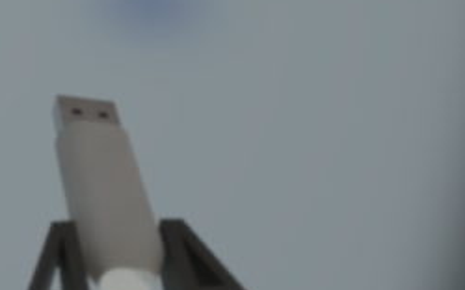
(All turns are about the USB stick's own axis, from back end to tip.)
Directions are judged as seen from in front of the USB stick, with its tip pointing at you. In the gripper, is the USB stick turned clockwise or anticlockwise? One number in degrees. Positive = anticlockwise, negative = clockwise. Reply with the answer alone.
9
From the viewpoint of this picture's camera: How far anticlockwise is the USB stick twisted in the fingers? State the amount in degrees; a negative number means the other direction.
-9
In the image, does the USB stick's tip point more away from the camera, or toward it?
away
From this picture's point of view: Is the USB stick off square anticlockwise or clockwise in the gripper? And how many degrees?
9 degrees clockwise
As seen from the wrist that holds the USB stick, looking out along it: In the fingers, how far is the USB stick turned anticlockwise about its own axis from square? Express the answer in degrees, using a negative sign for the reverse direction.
-9
